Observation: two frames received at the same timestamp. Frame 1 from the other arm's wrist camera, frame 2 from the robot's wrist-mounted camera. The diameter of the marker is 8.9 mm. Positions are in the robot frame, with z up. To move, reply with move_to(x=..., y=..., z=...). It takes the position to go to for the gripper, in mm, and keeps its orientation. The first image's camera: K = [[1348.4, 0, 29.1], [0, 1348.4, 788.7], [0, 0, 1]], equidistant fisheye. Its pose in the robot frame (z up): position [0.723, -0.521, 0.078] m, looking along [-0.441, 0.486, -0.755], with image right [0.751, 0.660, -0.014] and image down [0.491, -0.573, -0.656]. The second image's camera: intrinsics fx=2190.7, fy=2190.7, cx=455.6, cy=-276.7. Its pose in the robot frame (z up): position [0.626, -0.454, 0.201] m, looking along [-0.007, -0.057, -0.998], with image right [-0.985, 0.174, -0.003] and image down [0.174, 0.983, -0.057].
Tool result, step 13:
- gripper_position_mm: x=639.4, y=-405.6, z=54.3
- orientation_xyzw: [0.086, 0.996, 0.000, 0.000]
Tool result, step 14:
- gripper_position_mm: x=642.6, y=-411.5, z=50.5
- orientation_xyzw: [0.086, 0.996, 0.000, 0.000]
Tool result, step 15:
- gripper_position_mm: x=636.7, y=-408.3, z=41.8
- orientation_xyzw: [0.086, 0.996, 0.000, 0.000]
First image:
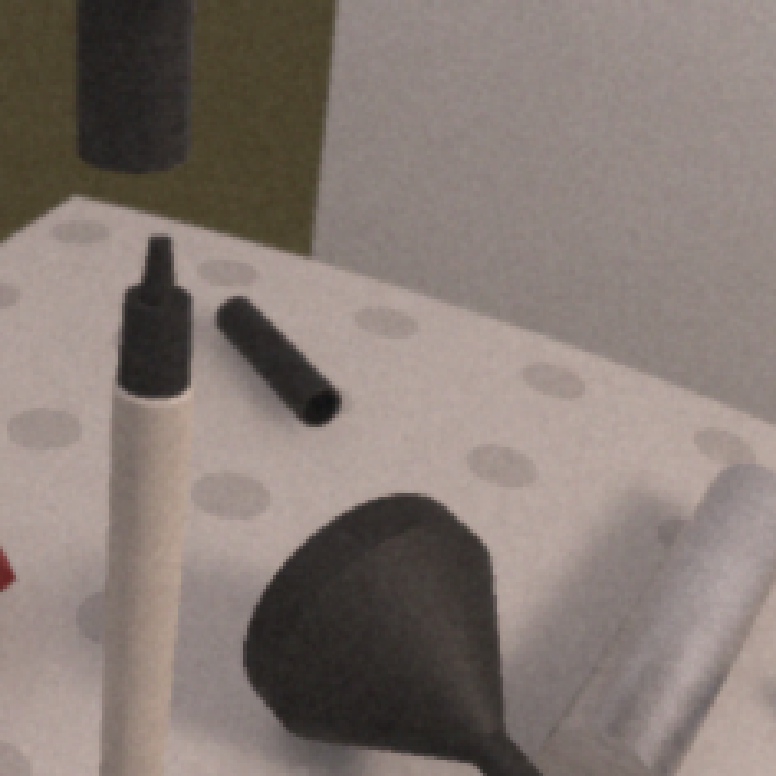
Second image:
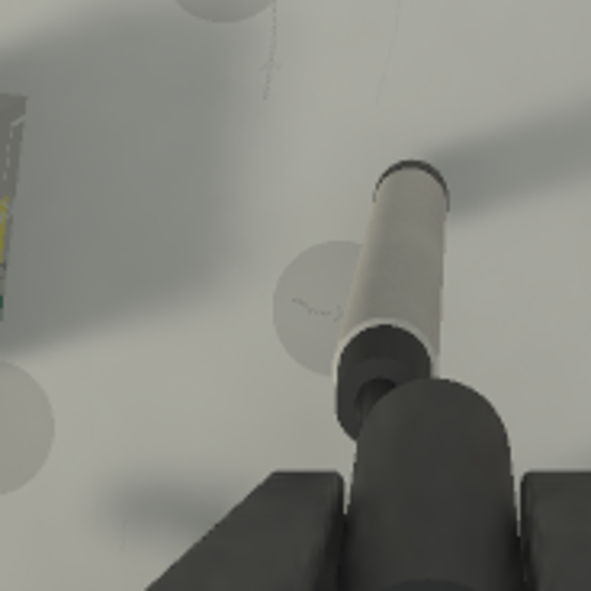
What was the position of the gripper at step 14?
x=642.6, y=-411.5, z=50.5

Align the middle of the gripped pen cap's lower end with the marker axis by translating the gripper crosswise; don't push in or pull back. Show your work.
Now at x=636.7, y=-408.3, z=41.8
Move by x=4.8, y=-0.9, z=0.0
x: 636.7 + 4.8 = 641.5
y: -408.3 - 0.9 = -409.2
z: 41.8 + 0.0 = 41.8
Answer: move_to(x=641.5, y=-409.2, z=41.8)
